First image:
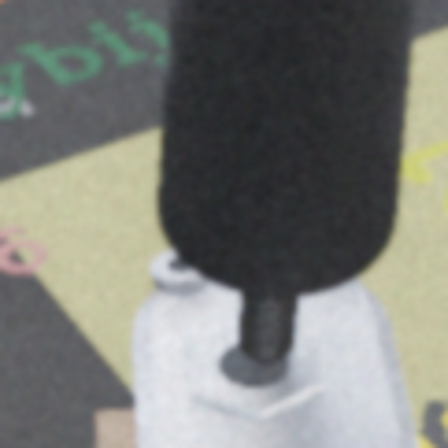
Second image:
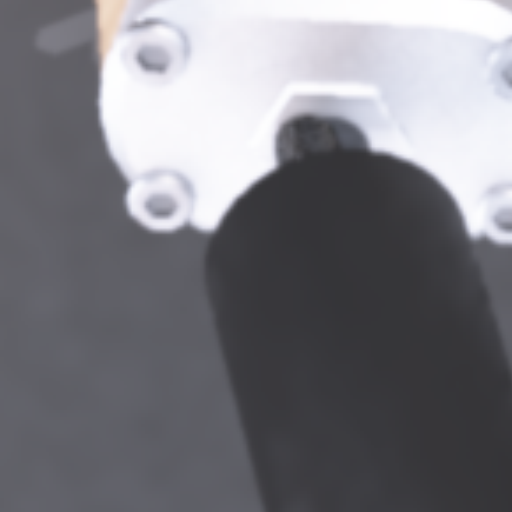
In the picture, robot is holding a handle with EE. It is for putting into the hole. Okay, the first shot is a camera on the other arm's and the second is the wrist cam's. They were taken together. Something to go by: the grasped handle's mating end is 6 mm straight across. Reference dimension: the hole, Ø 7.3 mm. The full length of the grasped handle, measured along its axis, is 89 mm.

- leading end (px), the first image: (266, 342)
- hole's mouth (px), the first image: (254, 364)
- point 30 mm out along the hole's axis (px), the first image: (253, 97)
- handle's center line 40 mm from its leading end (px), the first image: (290, 30)
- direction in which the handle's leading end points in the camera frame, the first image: [0.01, 0.54, 0.84]
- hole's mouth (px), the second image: (331, 150)
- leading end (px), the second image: (305, 140)
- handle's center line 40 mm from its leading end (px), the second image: (383, 421)
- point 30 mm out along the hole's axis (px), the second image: (306, 358)
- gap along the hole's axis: 0.7 mm
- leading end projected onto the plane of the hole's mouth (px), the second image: (305, 136)
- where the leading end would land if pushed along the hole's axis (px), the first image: (266, 347)
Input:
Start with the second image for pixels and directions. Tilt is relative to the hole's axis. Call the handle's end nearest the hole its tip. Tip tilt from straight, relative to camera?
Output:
3° away from the camera.
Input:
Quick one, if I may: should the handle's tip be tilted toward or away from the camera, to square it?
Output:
Toward
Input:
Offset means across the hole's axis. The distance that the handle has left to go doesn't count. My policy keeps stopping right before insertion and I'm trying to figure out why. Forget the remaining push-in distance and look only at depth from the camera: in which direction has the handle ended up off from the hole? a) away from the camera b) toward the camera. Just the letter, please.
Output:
b
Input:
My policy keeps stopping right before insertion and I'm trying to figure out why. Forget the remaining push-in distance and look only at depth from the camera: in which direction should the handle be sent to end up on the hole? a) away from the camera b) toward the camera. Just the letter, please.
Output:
a
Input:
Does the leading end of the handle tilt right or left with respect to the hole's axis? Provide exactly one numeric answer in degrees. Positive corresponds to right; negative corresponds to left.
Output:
-12
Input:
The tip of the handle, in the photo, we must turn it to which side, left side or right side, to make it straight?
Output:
right
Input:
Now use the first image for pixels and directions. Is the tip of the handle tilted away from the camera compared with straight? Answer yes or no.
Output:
yes
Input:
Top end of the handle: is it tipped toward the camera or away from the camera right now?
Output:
toward
